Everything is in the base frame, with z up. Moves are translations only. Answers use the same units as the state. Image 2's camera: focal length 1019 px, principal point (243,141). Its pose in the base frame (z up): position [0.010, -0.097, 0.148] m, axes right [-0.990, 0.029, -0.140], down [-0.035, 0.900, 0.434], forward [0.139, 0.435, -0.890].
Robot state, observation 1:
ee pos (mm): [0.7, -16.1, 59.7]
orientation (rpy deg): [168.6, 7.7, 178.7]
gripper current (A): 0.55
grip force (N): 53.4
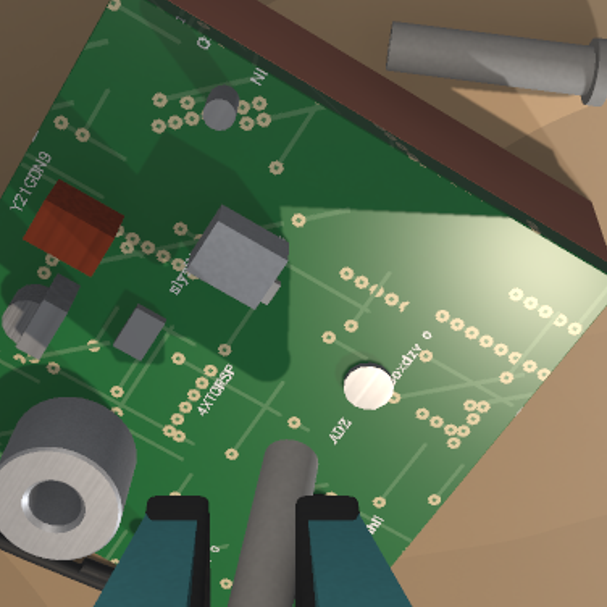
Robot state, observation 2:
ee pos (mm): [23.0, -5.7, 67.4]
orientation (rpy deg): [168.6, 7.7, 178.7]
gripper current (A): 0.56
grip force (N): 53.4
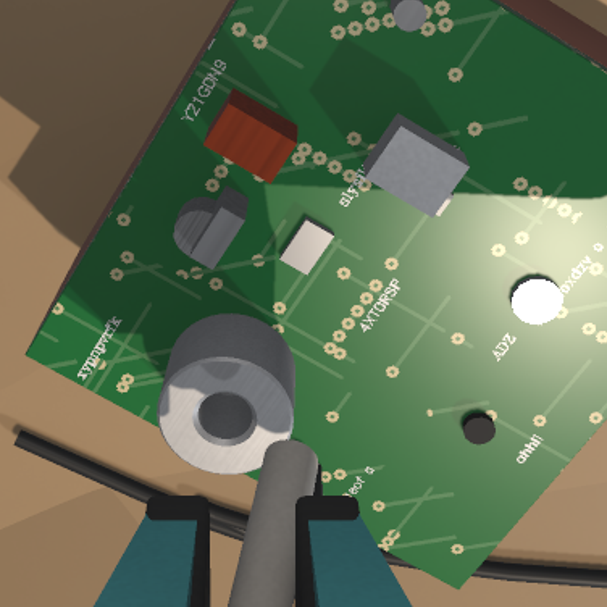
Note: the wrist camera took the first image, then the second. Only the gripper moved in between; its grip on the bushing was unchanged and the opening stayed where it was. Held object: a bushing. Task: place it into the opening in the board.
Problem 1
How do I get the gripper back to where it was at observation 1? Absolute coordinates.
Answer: [0.7, -16.1, 59.7]

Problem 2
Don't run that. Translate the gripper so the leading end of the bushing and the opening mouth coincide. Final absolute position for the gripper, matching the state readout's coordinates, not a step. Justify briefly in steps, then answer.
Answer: Now at [23.0, -5.7, 67.4]
Move by [9.5, -0.6, -6.0]
x: 23.0 + 9.5 = 32.5
y: -5.7 - 0.6 = -6.3
z: 67.4 - 6.0 = 61.4
Final answer: [32.5, -6.3, 61.4]
